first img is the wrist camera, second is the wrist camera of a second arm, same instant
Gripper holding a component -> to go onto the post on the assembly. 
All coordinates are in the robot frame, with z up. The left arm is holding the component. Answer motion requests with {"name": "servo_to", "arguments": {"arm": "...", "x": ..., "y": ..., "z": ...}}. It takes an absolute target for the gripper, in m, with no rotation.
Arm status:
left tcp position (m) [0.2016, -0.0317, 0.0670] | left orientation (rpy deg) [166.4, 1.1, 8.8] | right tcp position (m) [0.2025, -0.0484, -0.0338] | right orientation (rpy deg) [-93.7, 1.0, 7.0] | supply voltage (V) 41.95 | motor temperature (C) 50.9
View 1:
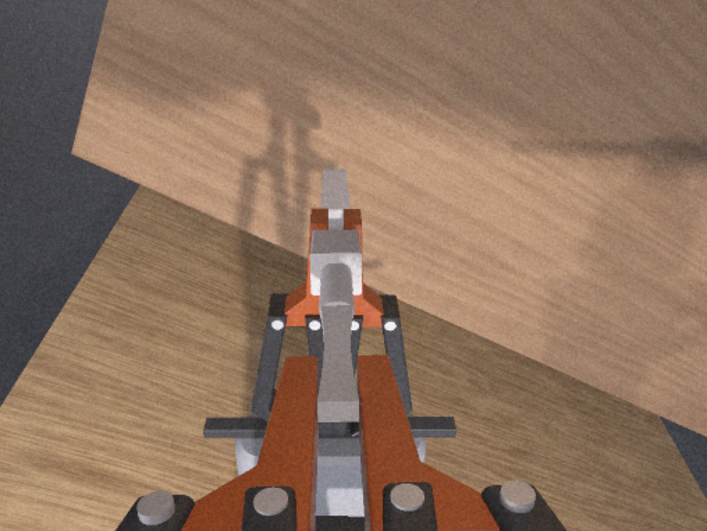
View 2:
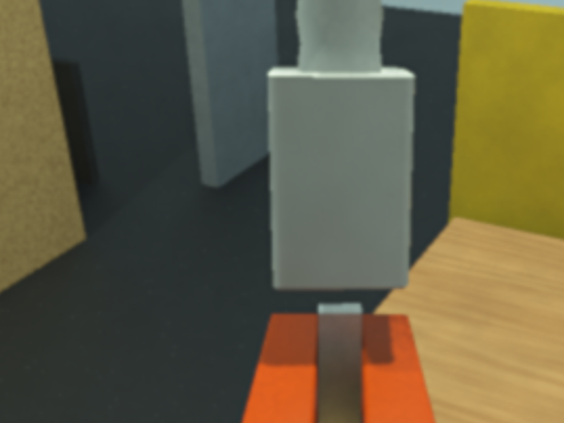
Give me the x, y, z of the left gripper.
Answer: [0.2016, -0.0317, 0.0670]
